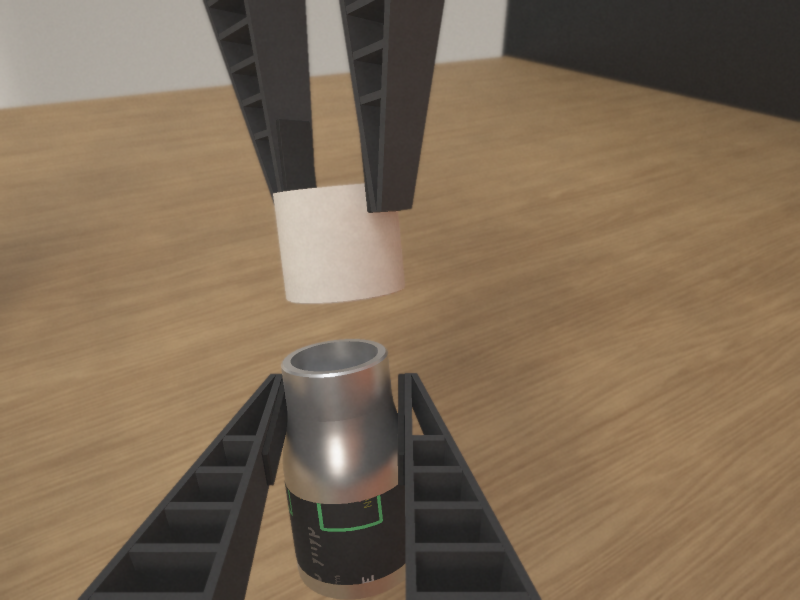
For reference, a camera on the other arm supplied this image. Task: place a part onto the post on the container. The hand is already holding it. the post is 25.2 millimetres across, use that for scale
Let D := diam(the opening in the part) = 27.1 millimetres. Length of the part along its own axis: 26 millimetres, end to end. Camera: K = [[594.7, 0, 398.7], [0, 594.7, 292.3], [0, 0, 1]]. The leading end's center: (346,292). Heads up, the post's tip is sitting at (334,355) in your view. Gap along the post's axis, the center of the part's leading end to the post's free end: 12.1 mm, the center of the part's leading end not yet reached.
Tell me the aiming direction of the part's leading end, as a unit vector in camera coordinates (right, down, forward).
[0.10, 0.98, 0.15]

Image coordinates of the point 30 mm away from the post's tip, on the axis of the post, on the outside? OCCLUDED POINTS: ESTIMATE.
(319,228)

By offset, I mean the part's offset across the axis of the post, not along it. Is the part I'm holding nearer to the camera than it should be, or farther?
It's farther than it should be.

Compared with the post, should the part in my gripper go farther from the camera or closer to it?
It should go closer to the camera.

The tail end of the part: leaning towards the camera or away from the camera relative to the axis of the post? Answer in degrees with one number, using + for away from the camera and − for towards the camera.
5

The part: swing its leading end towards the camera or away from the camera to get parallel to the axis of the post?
Away

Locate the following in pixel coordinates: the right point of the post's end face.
(385,348)

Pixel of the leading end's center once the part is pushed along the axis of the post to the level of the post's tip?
(351,338)
